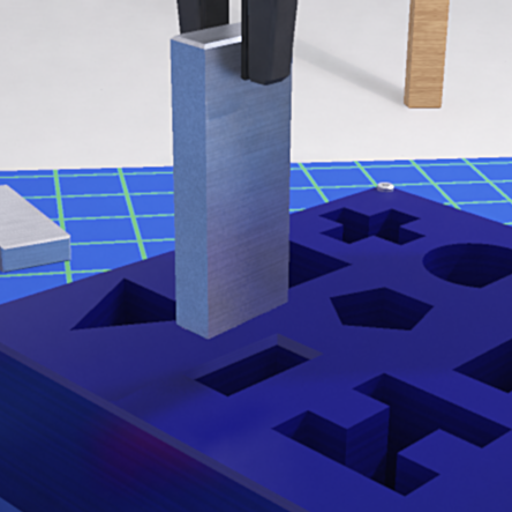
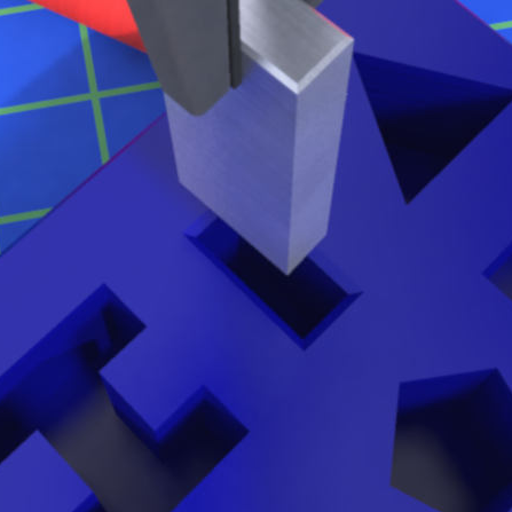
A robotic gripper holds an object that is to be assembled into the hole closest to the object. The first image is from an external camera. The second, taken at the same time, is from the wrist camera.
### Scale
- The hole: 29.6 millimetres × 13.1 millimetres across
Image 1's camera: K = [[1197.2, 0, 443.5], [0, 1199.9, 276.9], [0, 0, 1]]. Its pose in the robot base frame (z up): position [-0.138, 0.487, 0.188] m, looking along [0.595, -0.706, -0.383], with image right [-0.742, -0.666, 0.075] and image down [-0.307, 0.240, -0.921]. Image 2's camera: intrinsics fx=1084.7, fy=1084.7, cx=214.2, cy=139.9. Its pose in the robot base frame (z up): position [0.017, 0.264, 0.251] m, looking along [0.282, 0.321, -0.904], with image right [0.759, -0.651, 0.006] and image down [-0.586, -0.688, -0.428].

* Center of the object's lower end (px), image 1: (233,315)
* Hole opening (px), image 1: (253,363)
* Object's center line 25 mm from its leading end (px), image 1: (233,221)
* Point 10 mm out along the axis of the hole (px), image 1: (254,327)
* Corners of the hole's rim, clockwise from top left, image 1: (191,373), (277,337), (312,353), (228,391)
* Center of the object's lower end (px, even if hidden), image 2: (251,209)
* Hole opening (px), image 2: (272,261)
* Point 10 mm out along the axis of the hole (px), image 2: (274,244)
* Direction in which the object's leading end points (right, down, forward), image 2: [0.04, 0.43, 0.90]
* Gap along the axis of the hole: 15 mm
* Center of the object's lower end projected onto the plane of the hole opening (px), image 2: (249,237)
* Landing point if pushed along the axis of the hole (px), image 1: (233,371)

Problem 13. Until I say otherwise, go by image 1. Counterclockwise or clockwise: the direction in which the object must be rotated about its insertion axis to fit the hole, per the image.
clockwise

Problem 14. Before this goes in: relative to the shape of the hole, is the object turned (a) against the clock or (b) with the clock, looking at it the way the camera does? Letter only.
a

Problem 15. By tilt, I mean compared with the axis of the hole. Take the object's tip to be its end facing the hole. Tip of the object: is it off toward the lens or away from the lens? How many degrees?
Away from the lens, 3°

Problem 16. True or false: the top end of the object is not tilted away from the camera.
True

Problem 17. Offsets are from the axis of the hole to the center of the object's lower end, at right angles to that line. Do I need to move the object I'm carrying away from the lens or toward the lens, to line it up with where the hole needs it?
I need to move it away from the lens.

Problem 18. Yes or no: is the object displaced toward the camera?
Yes

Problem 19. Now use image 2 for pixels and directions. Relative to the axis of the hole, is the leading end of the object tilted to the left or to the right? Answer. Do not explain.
Right

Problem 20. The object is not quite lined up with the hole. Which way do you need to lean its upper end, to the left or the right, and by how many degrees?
To the right, 3°
